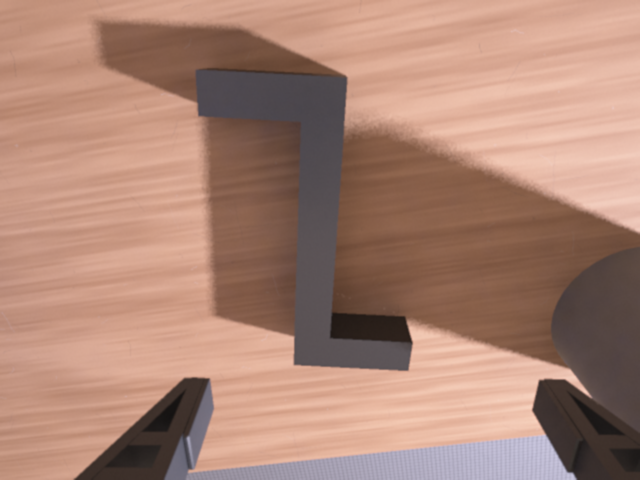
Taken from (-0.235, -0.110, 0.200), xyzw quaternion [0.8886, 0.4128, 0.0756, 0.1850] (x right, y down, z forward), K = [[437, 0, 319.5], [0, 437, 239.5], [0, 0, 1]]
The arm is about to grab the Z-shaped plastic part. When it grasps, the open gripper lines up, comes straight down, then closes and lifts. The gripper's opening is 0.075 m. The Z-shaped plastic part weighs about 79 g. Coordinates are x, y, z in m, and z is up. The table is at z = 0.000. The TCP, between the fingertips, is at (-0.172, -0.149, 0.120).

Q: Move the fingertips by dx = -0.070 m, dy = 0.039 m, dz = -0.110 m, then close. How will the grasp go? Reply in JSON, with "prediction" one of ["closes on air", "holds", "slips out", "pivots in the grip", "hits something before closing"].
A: {"prediction": "closes on air"}

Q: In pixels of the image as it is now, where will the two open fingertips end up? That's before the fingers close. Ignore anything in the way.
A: (222, 39) and (412, 37)
